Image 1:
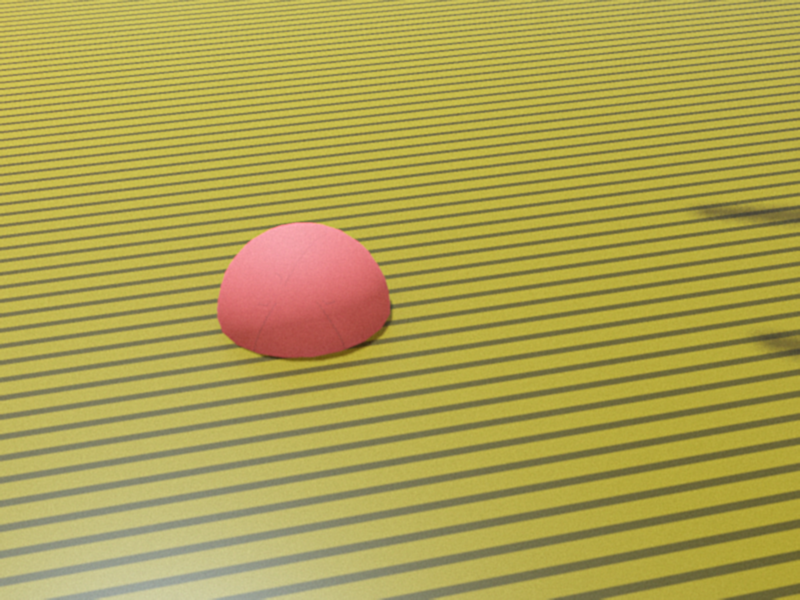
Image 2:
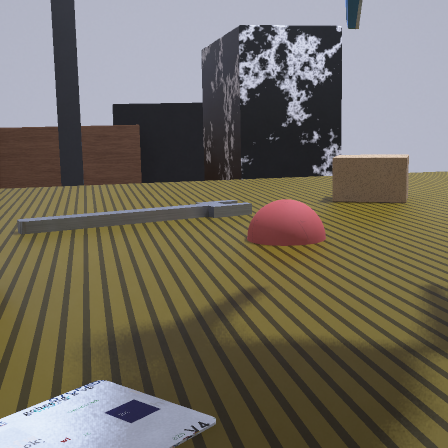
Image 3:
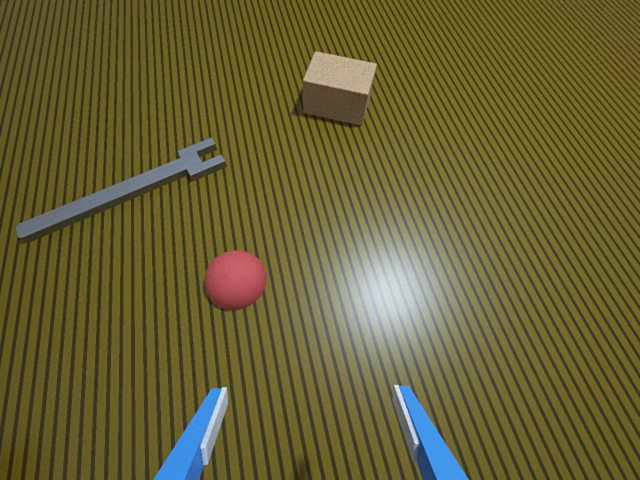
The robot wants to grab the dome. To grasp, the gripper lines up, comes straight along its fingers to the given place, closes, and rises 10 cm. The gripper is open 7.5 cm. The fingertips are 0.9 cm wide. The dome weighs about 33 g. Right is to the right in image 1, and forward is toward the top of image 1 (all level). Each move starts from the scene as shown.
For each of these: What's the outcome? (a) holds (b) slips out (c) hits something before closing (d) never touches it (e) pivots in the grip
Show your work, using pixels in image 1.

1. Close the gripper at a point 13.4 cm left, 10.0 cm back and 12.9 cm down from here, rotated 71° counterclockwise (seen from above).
Open fingertips: [79, 299] and [288, 335]
Their height above the table: 1.4 cm
Way in: clear.
Between the pads: nothing. They close 0.3 cm to the side of it.
Answer: d

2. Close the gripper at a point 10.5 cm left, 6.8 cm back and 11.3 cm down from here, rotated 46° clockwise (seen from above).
Open fingertips: [183, 264] and [359, 189]
Their height above the table: 3.0 cm
Way in: clear.
The fingers overlap it by 0.2 cm from their tips.
They meet a corner or a slope.
That's too steep for friction to hold.
Answer: b
